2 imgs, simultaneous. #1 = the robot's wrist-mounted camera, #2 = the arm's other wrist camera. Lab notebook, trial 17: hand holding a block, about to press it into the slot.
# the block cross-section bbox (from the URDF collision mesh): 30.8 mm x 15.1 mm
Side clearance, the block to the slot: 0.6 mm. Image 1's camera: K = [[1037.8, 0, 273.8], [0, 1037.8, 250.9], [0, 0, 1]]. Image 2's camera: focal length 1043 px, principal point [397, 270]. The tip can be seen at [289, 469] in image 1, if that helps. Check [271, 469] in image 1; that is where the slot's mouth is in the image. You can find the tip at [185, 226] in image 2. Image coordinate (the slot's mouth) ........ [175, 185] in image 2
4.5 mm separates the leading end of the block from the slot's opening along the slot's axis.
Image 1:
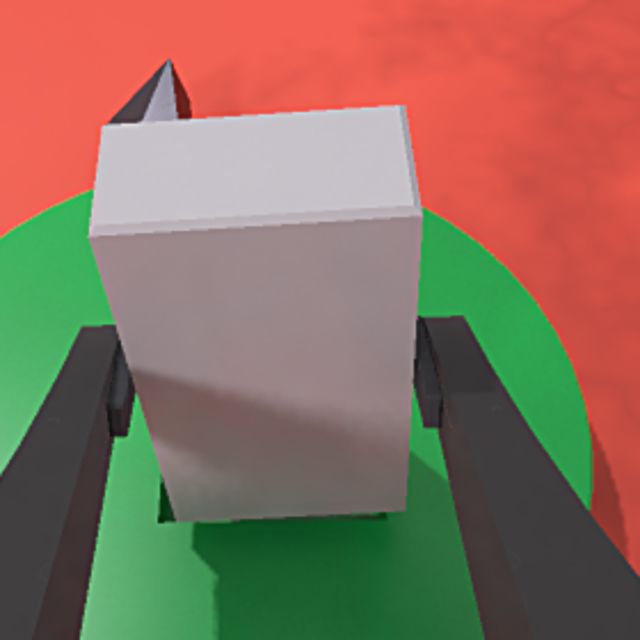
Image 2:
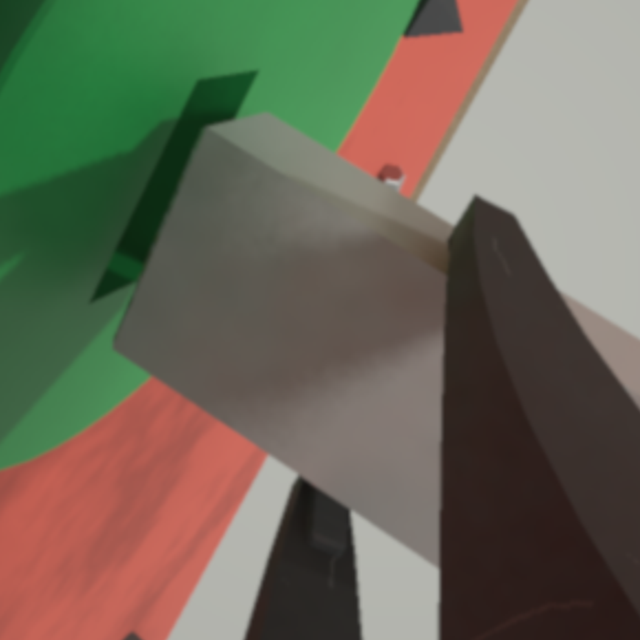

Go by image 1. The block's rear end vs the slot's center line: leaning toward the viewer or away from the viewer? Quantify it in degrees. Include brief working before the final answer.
If it were straight, the block would be seen about 30° from end-on
It's seen about 29° from end-on
Its rear end leans 30 - 29 = 1° toward the viewer, so its tip points away from the viewer
Final answer: 1° toward

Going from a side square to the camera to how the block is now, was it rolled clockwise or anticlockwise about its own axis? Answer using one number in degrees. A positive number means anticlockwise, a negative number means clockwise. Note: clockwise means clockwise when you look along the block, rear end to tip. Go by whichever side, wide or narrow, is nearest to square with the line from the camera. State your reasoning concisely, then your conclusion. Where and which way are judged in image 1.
Across its tip, its midline runs from [184, 474] to [394, 463]
Square to the camera, that would run from [184, 481] to [393, 456]
So it's rolled about 4° clockwise
Final answer: -4

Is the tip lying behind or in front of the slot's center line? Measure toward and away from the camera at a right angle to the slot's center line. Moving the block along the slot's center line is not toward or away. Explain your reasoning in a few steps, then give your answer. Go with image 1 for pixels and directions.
Image 1: tip at [289, 469], slot at [271, 469]
Image 2: tip at [185, 226], slot at [175, 185]
Let g be the gap along the axis, d the offset away from image 1's camera, and s the offset to the right in image 1
s ≈ 2.4 mm
In image 1 it looks -0.1 mm out along the axis: 0.5 g + 0.87 d - 0.01 s = -0.1
In image 2 it looks 3.8 mm out along the axis: 0.94 g + 0.3 d + 0.14 s = 3.8
Solving: g = 4.5 mm, d = -2.7 mm
Final answer: In front

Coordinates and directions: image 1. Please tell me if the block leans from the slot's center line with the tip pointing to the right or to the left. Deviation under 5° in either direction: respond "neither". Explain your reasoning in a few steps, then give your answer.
Tip at [289, 469]
50 mm back along its center line: [261, 231]
If it were straight, that would be at [286, 224]
The difference has a component of 25.7 px to the left
At about 9.65 px/mm, that's 25.7 / 9.65 = 2.7 mm
Its rear end leans asin(2.7 / 50) = 3° that way, so its tip points to the right
Final answer: neither

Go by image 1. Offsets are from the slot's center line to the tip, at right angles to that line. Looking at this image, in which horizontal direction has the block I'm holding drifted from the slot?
To the right.

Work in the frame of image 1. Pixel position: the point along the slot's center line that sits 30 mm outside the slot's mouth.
[267, 345]

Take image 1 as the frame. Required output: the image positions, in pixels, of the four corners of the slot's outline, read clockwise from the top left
[164, 422], [378, 419], [387, 519], [157, 522]

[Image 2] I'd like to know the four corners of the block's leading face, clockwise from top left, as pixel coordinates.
[202, 128], [257, 114], [171, 307], [112, 339]

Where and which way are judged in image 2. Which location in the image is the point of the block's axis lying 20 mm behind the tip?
[321, 313]

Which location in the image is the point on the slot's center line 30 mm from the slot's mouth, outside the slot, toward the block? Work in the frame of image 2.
[373, 323]

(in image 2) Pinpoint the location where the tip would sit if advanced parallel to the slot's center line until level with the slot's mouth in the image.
[156, 205]

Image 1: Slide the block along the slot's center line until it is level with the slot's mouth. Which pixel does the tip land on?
[289, 485]

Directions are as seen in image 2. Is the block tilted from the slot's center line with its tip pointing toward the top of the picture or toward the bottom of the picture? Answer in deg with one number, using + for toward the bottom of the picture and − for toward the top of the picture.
2
